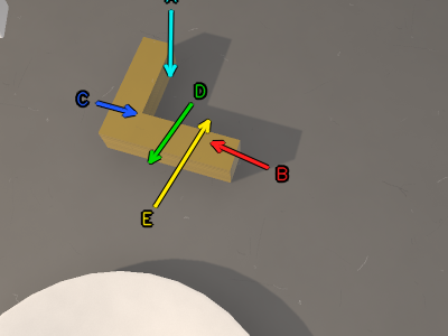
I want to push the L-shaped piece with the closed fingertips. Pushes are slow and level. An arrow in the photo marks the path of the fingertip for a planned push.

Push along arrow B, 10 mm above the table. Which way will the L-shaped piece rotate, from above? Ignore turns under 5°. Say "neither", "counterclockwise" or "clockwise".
neither
